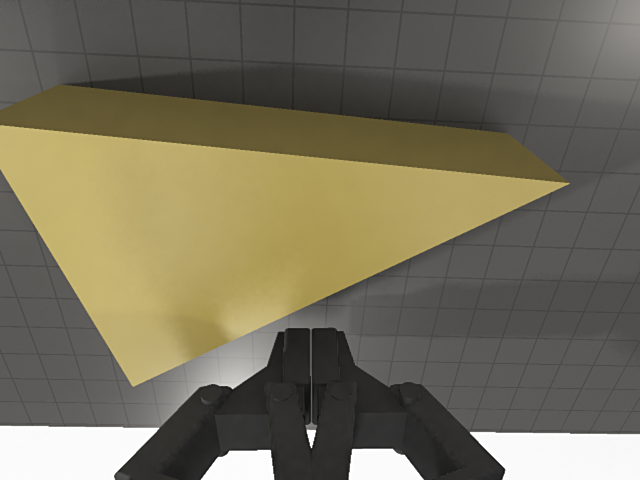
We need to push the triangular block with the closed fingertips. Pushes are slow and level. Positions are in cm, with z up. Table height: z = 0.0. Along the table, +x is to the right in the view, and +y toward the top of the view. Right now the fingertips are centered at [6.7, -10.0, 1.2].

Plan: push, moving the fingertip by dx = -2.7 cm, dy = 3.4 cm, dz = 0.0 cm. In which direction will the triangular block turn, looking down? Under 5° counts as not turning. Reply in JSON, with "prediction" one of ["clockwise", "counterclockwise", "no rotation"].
{"prediction": "clockwise"}

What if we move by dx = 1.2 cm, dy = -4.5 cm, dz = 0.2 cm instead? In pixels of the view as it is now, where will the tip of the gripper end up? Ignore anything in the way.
[350, 455]

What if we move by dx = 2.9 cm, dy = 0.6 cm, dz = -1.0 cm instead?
[414, 305]

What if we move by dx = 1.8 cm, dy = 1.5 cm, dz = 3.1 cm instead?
[405, 404]
